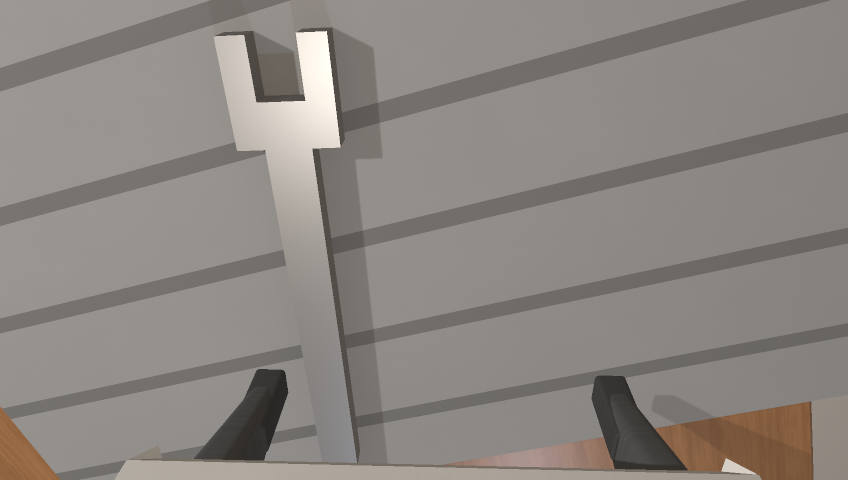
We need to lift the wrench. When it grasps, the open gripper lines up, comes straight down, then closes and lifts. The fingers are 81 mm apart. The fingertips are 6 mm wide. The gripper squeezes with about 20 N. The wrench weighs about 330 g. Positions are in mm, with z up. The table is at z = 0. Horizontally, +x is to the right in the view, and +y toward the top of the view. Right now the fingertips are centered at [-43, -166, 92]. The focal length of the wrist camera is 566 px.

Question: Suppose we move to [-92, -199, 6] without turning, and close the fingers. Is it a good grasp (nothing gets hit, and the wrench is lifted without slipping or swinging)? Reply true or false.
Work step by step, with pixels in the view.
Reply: Open fingertips: [232, 299] and [419, 302]
Their height above the table: 6 mm
Way in: clear.
The fingers overlap it by 5 mm from their tips.
Width at the pads: 17 mm
Once gripped, the pads press on it head-on.
Weight: about 330 g
Center of mass: [312, 271], 14 mm horizontally from the middle of where it's gripped
The pads can hold that.
Answer: true
